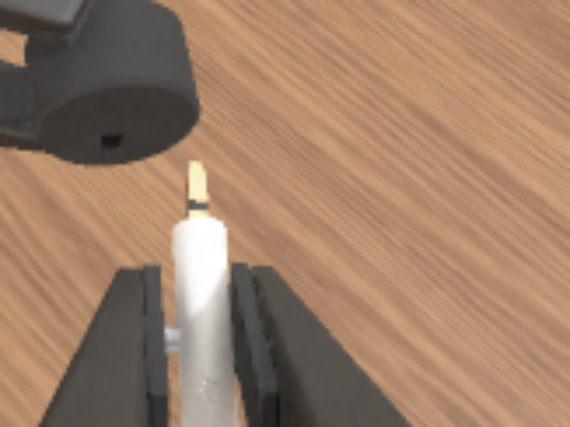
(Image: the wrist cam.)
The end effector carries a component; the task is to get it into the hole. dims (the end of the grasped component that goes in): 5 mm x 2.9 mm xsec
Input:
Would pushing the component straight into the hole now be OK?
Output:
Not yet. Tilt the component's tail end 8° to the right, pivoting on its tip. Roll it 3° clockwise, as seen from its tail end. Shift the component 12.1 mm to the left and 5.7 mm further from the camera. Then guide it straight in.
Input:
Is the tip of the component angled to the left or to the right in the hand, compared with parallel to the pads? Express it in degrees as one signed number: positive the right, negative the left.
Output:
0
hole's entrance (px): [112, 142]
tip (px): [195, 165]
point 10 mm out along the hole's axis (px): [121, 198]
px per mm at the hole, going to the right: 6.2
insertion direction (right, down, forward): [-0.14, -0.82, 0.56]
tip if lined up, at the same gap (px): [120, 195]
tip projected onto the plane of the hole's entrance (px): [184, 112]
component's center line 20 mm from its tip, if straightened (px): [221, 290]
